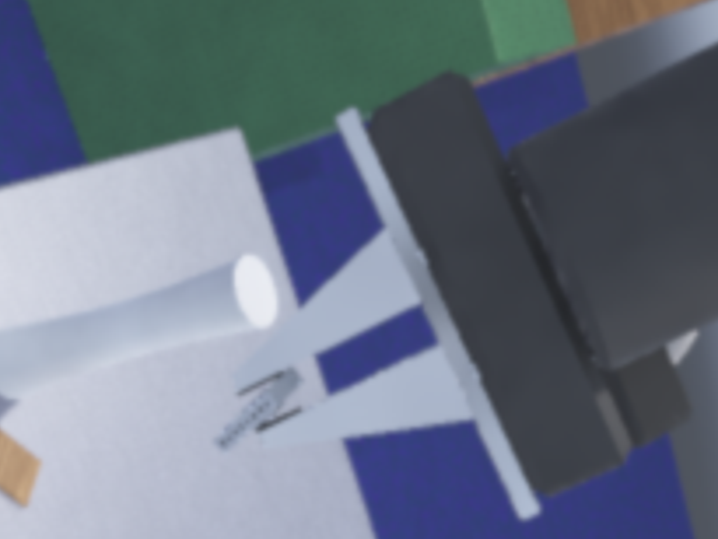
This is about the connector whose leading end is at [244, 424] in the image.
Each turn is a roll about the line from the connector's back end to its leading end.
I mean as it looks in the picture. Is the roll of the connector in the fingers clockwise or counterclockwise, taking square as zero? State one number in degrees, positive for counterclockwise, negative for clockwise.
14.0
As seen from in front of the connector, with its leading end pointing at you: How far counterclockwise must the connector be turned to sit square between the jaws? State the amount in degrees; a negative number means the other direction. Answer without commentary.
-14.0
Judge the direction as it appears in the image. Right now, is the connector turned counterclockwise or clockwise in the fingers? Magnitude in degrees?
14.0° counterclockwise
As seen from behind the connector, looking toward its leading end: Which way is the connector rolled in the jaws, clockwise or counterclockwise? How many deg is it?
14.0° clockwise
